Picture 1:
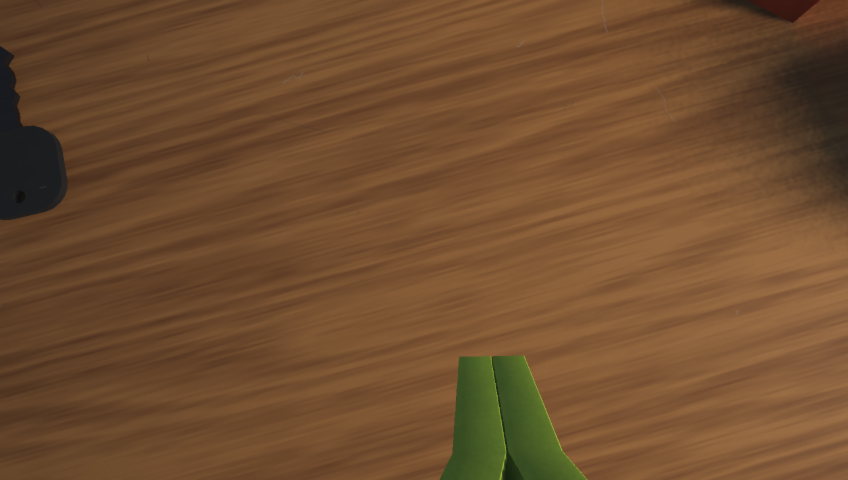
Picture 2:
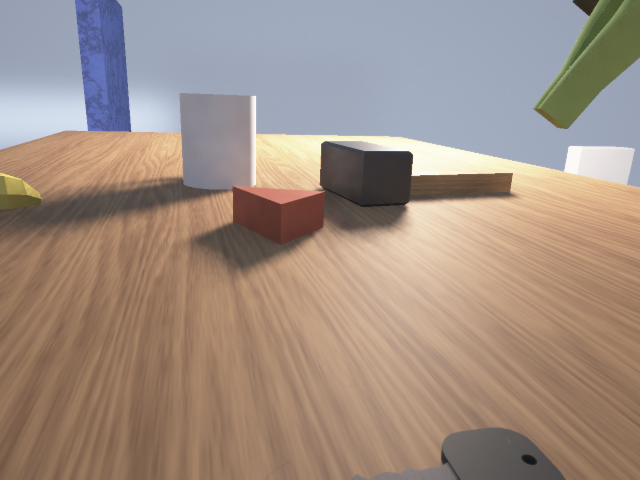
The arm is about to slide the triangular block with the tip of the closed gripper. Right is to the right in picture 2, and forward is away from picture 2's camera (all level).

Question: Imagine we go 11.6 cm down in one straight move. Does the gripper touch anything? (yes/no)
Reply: yes
